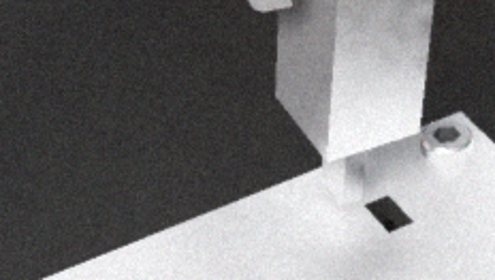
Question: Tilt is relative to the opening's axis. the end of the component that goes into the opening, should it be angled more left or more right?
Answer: right
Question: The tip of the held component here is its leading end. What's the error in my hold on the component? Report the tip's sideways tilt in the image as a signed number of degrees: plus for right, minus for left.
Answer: -7°
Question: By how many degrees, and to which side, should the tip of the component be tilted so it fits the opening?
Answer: 7° to the right
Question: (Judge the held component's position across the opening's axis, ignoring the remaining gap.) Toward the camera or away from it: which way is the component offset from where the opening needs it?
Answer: Away
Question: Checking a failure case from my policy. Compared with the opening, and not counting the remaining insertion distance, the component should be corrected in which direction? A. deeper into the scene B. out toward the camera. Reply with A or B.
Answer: B
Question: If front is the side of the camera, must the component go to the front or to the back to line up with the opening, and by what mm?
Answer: To the front, 4 mm.
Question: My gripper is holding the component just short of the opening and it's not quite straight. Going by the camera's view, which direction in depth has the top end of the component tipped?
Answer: Toward the camera
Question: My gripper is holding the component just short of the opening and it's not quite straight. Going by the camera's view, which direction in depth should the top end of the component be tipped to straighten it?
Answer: Away from the camera
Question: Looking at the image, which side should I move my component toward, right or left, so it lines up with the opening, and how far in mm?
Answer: Right, 5 mm
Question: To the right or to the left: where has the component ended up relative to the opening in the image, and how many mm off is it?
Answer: To the left, 5 mm
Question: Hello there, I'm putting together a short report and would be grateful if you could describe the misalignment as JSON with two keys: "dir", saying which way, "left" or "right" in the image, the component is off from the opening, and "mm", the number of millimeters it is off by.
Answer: {"dir": "left", "mm": 5}
